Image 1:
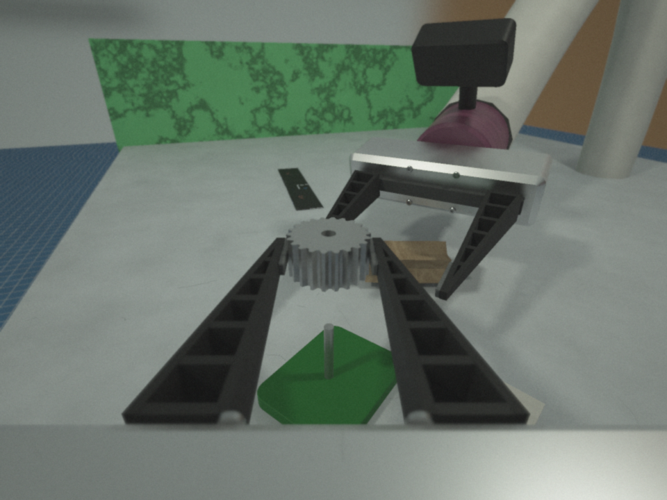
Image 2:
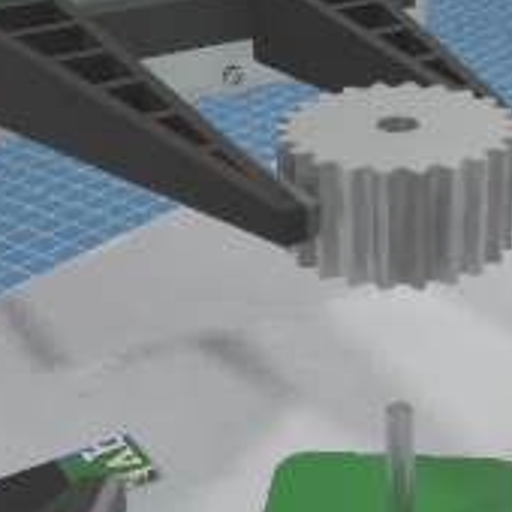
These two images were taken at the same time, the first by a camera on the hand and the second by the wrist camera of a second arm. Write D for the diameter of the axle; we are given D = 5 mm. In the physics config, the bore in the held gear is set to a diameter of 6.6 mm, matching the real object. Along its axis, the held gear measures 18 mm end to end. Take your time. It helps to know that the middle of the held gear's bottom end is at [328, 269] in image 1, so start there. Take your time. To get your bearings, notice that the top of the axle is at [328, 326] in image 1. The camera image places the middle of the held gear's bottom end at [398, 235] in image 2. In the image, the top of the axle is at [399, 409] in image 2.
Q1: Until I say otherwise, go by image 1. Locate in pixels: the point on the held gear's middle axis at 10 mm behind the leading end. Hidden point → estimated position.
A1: [328, 249]

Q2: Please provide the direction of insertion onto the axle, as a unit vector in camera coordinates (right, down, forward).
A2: [0.00, 0.89, 0.46]

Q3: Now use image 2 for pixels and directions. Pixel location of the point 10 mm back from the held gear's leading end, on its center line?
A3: [397, 174]

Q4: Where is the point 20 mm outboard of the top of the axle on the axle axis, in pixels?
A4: [398, 309]

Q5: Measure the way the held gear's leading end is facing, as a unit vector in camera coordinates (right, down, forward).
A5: [0.01, 0.77, 0.63]

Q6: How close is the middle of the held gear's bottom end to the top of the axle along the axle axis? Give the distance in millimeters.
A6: 33 mm

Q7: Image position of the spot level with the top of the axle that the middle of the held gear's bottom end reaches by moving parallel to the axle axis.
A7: [399, 409]

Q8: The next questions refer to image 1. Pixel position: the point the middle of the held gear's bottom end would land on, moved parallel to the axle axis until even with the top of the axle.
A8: [328, 326]
